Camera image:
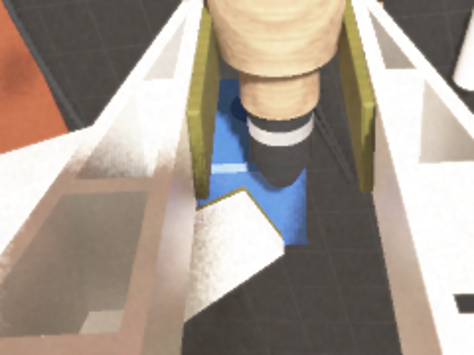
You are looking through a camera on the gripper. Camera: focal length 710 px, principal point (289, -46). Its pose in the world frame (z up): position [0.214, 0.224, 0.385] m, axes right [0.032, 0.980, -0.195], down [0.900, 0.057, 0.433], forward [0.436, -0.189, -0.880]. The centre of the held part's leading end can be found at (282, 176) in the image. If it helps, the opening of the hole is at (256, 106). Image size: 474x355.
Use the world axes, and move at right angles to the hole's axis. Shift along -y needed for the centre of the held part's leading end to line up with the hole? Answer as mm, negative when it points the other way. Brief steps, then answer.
Move right ≈ -5.1 mm, along [0.01, 0.97, -0.25]
Move farther from the camera ≈ 28.4 mm, along [0.02, -0.25, -0.97]
y: -5.1 × 0.97 + 28.4 × -0.25 = -12.0 mm
Final answer: 12.0
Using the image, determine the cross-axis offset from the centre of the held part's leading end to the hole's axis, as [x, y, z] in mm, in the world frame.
[0.6, -12.1, -26.1]
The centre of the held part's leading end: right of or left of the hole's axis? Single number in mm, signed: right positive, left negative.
5.1
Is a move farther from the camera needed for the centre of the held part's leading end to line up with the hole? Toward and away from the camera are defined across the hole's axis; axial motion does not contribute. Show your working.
Tip at (282, 176), hole at (256, 106)
Gap along the axis ≈ 1.9 mm
Pushed straight in, it lands at (282, 183)
Its miss has a component of 78.1 px closer to the camera
Scale that way ≈ 2.75 px/mm
Offset = 78.1 / 2.75 = 28.4 mm
Final answer: yes
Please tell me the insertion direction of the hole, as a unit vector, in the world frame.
[1.00, 0.00, 0.02]
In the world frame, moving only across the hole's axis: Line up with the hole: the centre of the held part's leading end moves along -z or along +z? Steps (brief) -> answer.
Move right ≈ -5.1 mm, along [0.01, 0.97, -0.25]
Move farther from the camera ≈ 28.4 mm, along [0.02, -0.25, -0.97]
z: -5.1 × -0.25 + 28.4 × -0.97 = -26.3 mm
Final answer: -z
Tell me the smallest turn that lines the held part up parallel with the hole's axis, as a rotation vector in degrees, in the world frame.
[0, 0, 1]
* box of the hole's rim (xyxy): [229, 90, 283, 123]
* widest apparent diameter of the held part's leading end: 30 px
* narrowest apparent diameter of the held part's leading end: 21 px
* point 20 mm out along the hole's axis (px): (253, 39)
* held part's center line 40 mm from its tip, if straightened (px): (275, 18)
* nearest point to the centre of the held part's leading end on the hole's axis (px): (256, 100)
